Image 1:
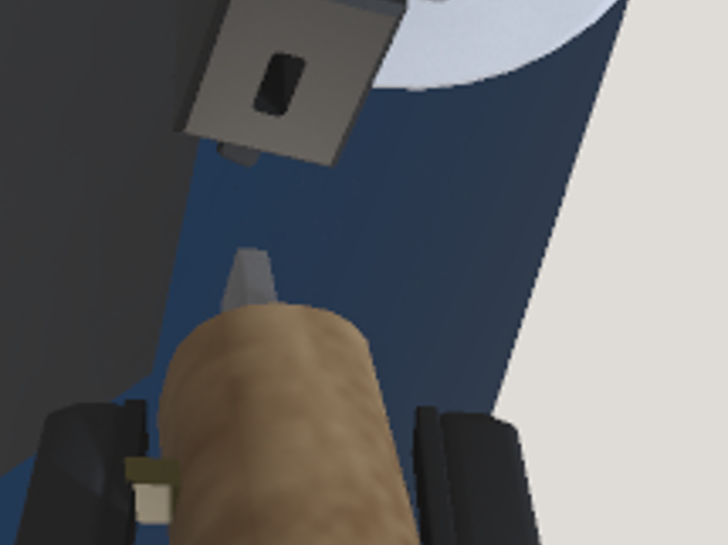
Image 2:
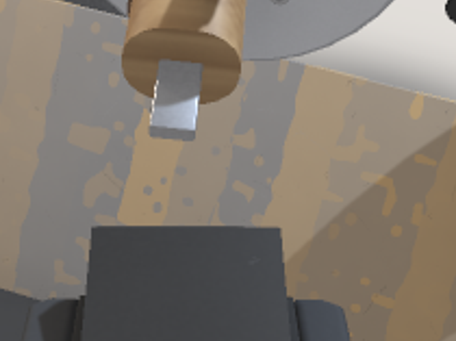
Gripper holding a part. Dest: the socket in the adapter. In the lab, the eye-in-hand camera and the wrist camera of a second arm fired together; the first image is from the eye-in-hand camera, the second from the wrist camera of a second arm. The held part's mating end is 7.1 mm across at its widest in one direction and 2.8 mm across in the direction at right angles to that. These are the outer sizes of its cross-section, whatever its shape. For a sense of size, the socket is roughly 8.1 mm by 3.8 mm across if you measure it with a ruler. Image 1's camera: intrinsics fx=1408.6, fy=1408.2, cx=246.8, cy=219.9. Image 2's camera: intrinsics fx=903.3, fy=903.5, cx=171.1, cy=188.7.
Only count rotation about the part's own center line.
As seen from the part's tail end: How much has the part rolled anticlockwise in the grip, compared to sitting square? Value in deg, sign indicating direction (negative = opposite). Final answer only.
-13.3
